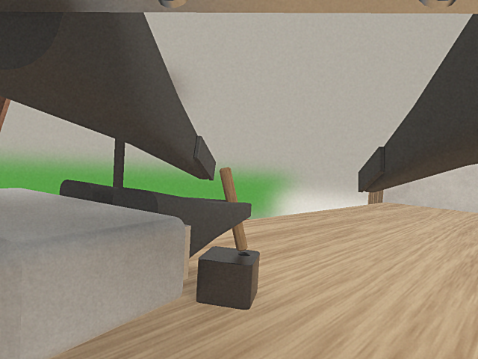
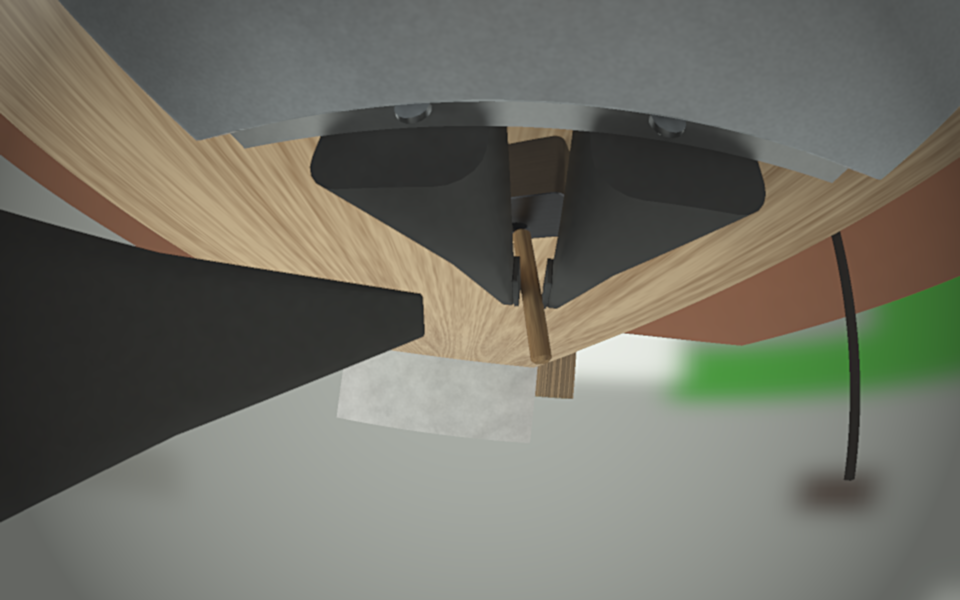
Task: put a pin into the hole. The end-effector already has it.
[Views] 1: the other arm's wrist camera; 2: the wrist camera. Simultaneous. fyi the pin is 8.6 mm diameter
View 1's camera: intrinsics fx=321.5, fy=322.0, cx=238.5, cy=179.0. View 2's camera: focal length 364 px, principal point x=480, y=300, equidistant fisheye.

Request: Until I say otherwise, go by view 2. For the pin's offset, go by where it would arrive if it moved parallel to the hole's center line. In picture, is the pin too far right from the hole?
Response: Yes
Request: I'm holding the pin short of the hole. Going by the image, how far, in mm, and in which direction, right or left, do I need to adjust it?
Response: 2 mm, left
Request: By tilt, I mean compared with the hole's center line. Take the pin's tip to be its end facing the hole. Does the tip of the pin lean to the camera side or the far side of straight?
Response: It leans to the far side, by 11°.
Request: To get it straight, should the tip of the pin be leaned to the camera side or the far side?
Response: Lean it 11° to the camera side.
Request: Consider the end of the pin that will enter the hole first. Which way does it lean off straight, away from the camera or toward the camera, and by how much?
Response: Away from the camera, 11°
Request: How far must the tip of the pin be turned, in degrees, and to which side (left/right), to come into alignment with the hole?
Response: 11 degrees, right
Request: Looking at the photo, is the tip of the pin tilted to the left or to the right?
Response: To the left.
